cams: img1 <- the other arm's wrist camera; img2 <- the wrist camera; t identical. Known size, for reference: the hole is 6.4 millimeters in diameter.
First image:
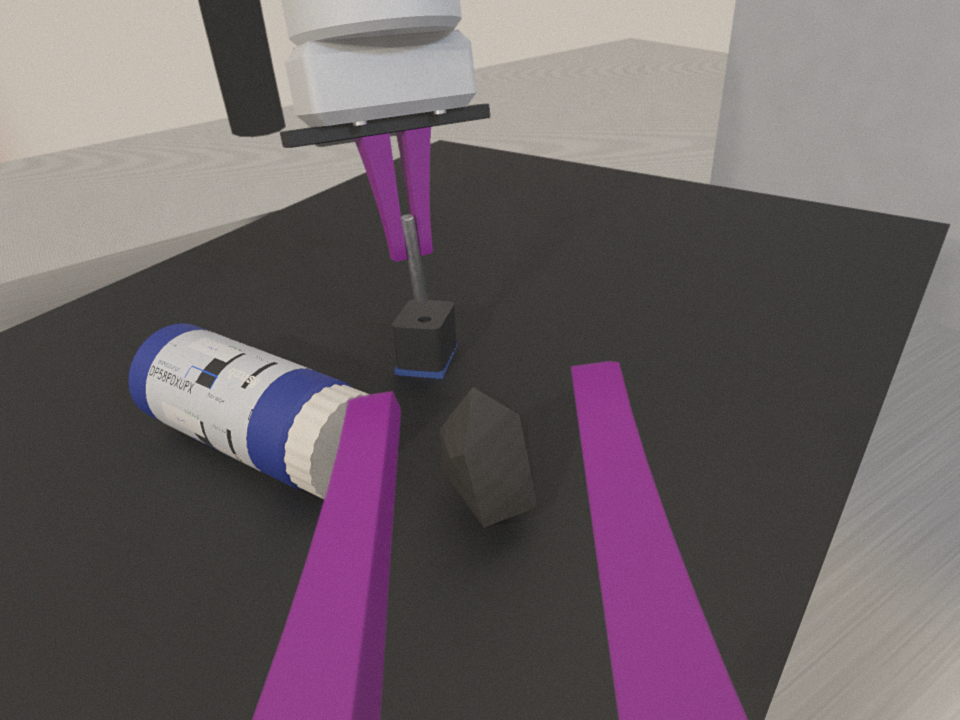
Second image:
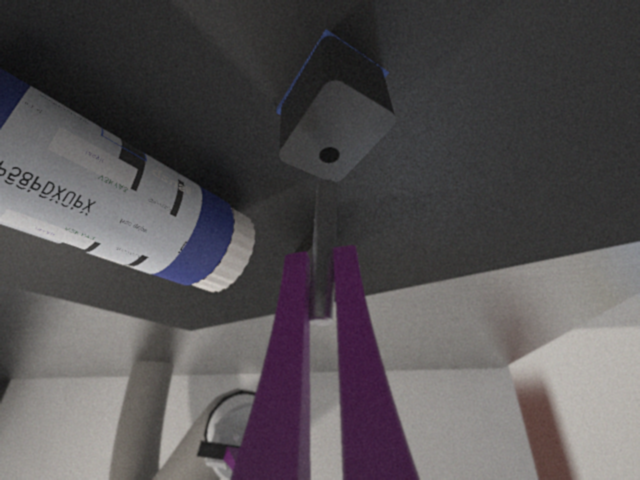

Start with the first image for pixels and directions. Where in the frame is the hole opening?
[424, 319]
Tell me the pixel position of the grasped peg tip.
[421, 301]
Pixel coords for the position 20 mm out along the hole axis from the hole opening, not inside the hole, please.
[421, 279]
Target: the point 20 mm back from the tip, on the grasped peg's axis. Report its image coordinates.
[414, 261]
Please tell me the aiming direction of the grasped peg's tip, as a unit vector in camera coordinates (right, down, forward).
[0.11, 0.82, 0.56]
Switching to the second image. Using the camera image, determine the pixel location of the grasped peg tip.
[327, 185]
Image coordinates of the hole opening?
[329, 155]
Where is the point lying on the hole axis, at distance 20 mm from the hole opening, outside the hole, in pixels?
[333, 206]
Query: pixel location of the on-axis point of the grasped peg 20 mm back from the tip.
[324, 244]
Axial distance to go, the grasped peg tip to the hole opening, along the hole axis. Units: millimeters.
10.1 mm
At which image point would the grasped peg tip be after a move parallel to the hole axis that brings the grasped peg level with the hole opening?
[325, 160]
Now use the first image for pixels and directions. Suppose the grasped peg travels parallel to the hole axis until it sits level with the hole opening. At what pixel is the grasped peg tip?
[423, 321]
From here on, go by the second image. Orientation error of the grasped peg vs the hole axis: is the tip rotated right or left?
right
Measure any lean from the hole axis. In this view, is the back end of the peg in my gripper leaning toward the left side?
Yes
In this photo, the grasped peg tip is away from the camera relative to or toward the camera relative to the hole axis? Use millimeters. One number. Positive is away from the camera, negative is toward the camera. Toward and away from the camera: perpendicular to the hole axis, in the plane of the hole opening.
2.1
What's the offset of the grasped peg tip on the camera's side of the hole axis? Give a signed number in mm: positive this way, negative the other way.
-2.1
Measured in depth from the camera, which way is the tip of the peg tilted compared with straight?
Toward the camera
